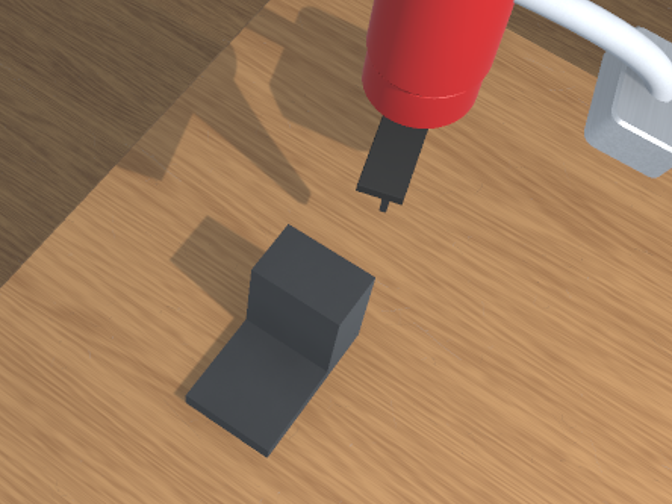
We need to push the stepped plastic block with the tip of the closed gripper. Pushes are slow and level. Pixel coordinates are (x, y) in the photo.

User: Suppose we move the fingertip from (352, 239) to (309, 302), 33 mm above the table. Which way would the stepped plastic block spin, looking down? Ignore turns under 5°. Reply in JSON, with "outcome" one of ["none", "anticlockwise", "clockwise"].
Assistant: {"outcome": "none"}
